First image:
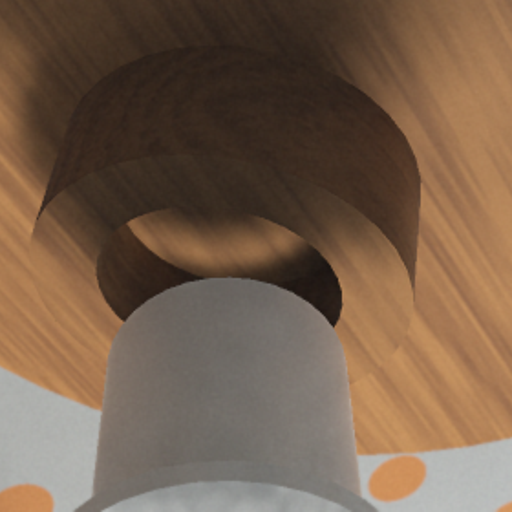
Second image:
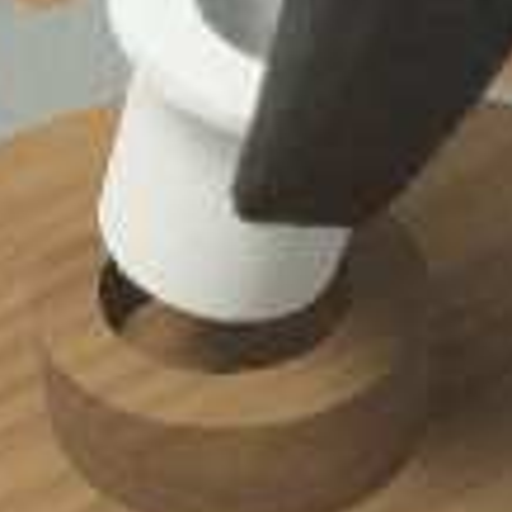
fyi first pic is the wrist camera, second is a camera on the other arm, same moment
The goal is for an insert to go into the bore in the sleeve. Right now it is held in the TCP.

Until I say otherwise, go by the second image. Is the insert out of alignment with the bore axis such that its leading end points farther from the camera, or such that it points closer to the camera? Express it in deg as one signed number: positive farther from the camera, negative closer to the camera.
8
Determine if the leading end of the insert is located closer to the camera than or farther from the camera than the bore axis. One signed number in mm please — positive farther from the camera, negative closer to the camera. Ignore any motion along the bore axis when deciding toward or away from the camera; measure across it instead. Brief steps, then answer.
The second image: leading end at [217, 227], bore at [223, 285]
The first image: leading end at [226, 374], bore at [218, 289]
Let g be the gap along the axis, d the offset away from the second image's camera, and s the offset to the right in the second image
s ≈ -0.1 mm
In the second image it looks 5.4 mm out along the axis: 0.74 g + 0.68 d = 5.4
In the first image it looks 2.3 mm across the axis (right is positive): -1.0 d - 0.05 s = 2.3
Solving: g = 9.4 mm, d = -2.3 mm
Final answer: -2.3
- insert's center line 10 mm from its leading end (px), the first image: [226, 451]
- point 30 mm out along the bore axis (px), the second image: [200, 39]
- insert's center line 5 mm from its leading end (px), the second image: [228, 192]
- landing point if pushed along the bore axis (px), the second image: [224, 301]
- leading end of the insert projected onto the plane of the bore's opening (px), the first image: [241, 294]
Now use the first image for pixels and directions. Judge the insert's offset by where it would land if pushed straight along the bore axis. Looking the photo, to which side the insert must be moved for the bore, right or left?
Left
